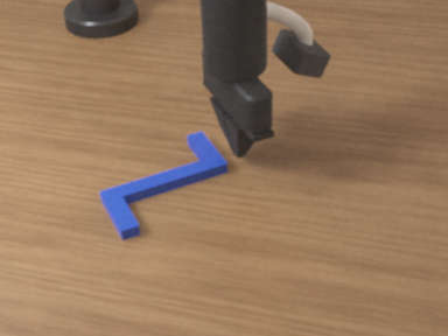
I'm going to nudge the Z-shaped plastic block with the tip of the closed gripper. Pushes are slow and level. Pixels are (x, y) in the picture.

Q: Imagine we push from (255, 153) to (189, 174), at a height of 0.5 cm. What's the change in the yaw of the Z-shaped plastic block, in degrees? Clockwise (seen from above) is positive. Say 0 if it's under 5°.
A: 0

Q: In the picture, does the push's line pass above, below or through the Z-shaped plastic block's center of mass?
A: Through it

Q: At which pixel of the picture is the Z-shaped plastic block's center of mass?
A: (165, 181)

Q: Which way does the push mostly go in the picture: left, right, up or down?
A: left
